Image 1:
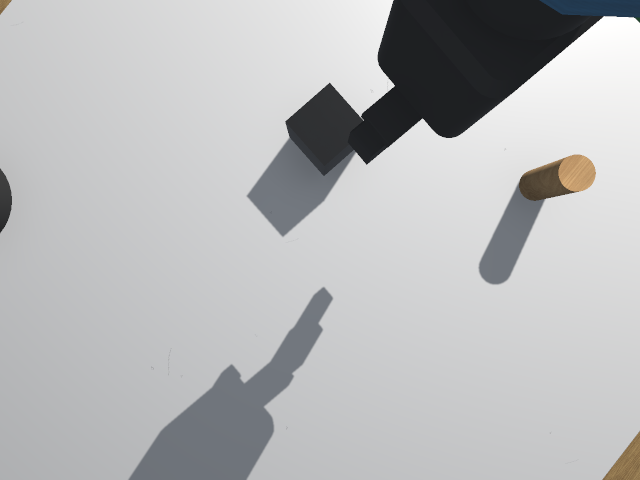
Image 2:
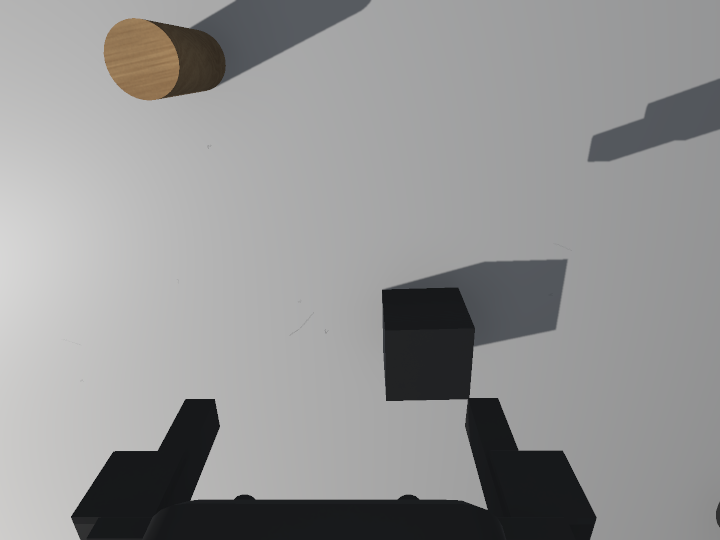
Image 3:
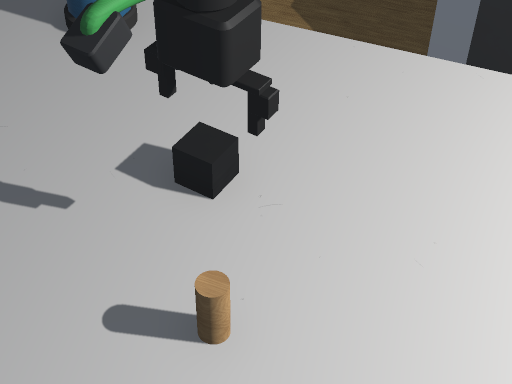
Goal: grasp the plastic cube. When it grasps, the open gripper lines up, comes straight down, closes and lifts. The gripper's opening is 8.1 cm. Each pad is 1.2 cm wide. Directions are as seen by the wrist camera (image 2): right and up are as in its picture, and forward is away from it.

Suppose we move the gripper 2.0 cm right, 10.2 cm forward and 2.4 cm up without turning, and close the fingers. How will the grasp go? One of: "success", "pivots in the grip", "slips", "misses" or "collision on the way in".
collision on the way in

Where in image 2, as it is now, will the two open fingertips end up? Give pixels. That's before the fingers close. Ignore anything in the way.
(312, 310) and (458, 309)

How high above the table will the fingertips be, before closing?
2.6 cm

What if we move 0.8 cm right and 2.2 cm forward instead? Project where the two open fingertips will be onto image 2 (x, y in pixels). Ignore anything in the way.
(257, 392) and (472, 391)

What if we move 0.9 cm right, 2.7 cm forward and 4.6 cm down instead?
(264, 506) and (473, 506)

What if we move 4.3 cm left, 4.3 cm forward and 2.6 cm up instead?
(149, 318) and (339, 316)

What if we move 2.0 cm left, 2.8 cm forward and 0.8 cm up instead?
(190, 367) and (398, 366)

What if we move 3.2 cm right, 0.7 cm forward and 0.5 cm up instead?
(316, 388) and (553, 387)

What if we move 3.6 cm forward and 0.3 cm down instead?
(246, 390) and (444, 389)

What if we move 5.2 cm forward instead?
(255, 374) and (438, 373)

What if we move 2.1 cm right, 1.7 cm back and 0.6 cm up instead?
(272, 407) and (552, 406)
